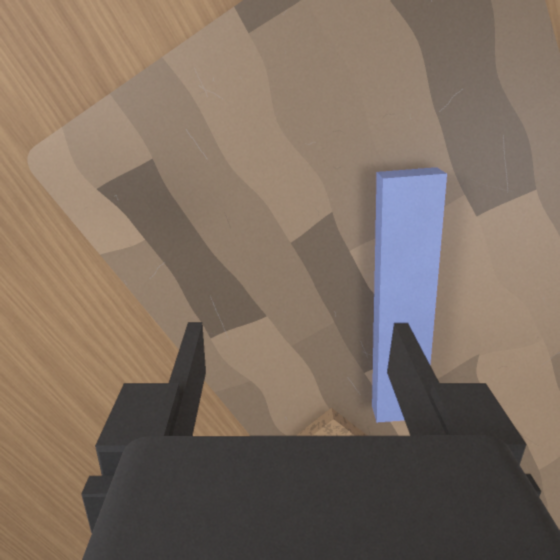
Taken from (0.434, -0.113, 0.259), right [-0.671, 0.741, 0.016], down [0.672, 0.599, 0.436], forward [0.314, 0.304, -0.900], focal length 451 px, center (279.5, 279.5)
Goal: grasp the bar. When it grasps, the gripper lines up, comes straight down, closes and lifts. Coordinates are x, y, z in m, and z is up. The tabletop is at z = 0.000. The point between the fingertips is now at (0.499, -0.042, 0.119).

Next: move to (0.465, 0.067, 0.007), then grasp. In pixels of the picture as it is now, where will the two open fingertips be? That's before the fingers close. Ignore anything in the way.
(395, 308) and (501, 308)

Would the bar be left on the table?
Yes.

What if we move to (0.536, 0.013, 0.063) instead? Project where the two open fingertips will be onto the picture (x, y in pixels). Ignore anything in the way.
(257, 385) and (383, 385)

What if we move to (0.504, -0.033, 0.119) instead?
(215, 367) and (395, 367)

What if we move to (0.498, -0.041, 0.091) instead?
(216, 309) and (378, 309)

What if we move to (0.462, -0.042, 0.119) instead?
(271, 278) and (470, 279)

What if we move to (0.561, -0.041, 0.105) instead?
(123, 417) and (280, 416)

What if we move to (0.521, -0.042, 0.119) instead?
(170, 382) and (348, 382)

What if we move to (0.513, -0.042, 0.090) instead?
(194, 328) and (351, 328)

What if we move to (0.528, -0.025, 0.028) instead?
(217, 304) and (335, 305)
